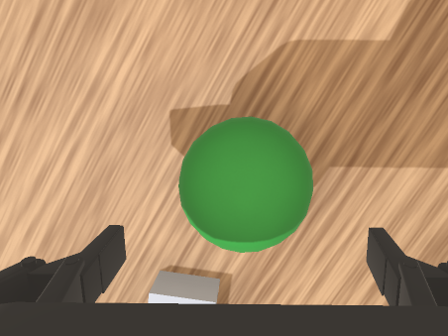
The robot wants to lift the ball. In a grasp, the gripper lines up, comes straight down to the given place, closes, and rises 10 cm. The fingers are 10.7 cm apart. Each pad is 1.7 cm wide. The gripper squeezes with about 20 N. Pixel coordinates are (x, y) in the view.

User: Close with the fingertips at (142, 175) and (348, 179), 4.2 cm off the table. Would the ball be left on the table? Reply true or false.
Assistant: false
